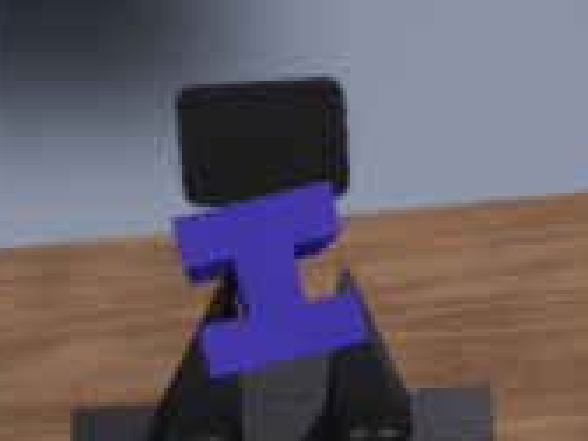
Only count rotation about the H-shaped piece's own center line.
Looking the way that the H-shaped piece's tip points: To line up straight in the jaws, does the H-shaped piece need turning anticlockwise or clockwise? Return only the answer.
Anticlockwise
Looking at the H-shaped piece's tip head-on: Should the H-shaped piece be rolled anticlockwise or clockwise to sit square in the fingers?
Clockwise
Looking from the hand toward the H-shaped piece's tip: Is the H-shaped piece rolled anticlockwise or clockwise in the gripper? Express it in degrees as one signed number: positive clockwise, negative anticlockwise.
10
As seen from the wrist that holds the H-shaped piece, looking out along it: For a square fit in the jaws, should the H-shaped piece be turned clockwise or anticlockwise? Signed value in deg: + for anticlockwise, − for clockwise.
10
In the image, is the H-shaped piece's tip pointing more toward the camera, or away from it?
Toward
